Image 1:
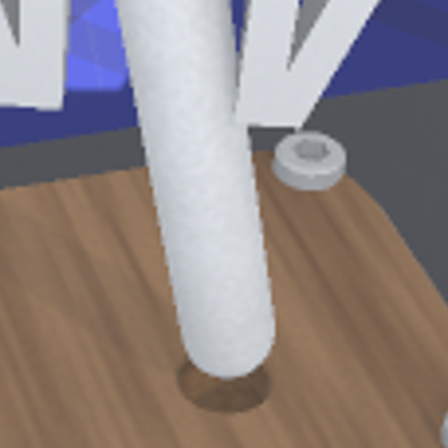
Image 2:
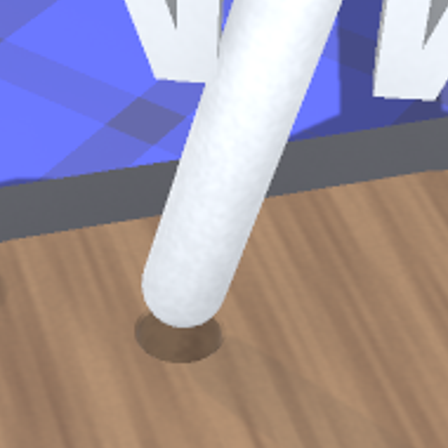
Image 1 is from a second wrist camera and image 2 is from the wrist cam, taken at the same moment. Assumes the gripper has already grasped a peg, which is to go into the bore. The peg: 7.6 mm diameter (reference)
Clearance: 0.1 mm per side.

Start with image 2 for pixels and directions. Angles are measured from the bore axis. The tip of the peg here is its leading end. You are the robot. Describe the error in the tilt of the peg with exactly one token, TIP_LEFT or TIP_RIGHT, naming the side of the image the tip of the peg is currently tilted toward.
TIP_LEFT

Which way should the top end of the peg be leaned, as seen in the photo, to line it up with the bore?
Left

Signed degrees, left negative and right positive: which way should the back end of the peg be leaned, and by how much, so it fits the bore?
-15°

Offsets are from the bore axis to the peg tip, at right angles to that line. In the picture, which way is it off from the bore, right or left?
left

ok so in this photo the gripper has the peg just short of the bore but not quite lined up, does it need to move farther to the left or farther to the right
farther to the right

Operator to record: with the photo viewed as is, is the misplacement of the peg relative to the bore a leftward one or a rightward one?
Leftward
